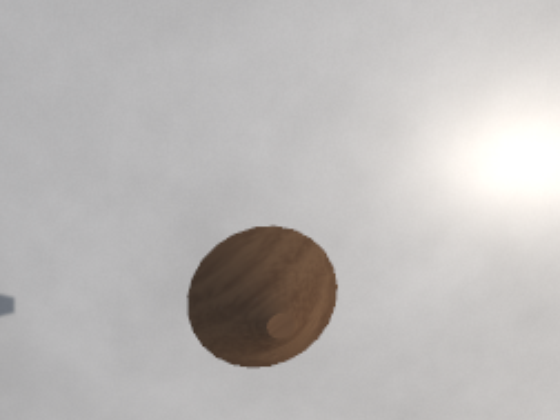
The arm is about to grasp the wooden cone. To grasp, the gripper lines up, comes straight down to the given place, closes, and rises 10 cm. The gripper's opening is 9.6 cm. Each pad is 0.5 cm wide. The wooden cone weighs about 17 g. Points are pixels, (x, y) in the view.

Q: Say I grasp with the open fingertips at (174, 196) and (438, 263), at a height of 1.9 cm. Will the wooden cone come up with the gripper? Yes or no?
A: No
